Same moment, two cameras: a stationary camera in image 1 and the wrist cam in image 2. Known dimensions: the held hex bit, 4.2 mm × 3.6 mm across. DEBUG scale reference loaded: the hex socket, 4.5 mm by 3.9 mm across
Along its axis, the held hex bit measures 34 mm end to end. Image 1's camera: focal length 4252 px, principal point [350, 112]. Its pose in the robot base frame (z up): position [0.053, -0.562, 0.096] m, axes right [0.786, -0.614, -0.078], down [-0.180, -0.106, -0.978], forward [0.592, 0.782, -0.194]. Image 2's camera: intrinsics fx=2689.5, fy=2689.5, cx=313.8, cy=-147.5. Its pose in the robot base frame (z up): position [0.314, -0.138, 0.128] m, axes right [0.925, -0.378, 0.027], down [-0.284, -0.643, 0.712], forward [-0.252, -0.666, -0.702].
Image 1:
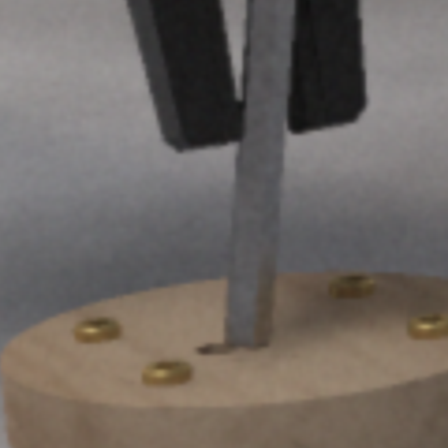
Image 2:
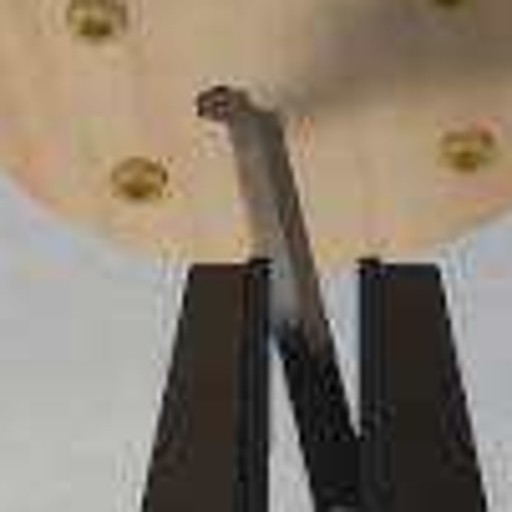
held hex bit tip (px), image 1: [246, 344]
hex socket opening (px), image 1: [219, 348]
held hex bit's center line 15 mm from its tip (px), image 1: [259, 170]
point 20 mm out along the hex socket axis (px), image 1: [199, 119]
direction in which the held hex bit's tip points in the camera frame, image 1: [-0.07, 0.99, 0.12]
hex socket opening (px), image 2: [223, 104]
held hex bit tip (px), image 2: [253, 124]
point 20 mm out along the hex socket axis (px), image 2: [224, 341]
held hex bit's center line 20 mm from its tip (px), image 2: [305, 351]
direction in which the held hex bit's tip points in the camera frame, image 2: [-0.19, -0.68, 0.71]
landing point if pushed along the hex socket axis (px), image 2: [252, 119]
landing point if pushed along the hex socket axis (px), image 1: [247, 349]
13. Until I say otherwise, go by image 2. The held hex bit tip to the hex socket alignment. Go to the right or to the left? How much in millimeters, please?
2 mm left
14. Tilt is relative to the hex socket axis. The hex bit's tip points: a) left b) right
a
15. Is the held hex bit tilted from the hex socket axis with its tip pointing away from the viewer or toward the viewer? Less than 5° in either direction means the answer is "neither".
neither
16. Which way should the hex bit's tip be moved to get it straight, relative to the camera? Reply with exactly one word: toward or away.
toward
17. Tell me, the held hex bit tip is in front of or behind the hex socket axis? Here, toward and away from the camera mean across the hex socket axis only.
behind
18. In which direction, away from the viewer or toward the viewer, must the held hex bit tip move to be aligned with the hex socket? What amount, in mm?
2 mm toward
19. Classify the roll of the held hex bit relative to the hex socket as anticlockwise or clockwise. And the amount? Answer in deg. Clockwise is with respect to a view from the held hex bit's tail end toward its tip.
Unclear from this view: somewhere between 12° clockwise and 20° anticlockwise. A closer look or another angle would help.
